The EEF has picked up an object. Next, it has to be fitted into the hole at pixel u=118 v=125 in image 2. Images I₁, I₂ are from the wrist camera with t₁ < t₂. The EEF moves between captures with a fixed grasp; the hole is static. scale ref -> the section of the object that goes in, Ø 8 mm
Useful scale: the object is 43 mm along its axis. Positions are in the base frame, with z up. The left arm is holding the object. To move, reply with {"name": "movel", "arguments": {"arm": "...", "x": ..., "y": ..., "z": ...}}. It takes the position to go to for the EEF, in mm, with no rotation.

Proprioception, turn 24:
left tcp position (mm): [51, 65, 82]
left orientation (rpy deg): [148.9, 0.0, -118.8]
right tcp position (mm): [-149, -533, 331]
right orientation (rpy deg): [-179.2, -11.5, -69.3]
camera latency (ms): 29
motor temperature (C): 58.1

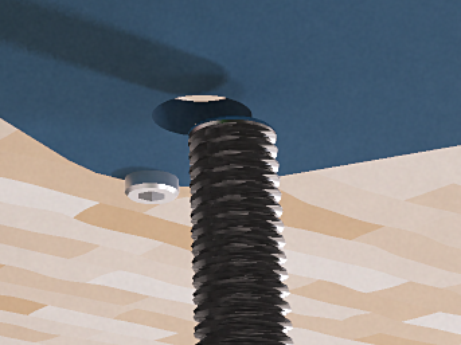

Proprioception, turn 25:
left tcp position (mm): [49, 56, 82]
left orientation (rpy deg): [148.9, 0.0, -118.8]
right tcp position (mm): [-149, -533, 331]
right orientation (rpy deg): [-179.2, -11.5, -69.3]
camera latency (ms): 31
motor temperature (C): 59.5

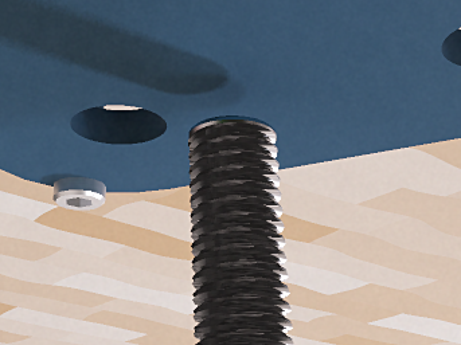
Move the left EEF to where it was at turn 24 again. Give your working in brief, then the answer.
Now at [49, 56, 82]
Move by [2, 9, 0]
x: 49 + 2 = 51
y: 56 + 9 = 65
z: 82 + 0 = 82
Answer: {"name": "movel", "arguments": {"arm": "left", "x": 51, "y": 65, "z": 82}}
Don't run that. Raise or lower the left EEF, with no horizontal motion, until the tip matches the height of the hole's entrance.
{"name": "movel", "arguments": {"arm": "left", "x": 49, "y": 56, "z": 78}}
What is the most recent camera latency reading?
31 ms
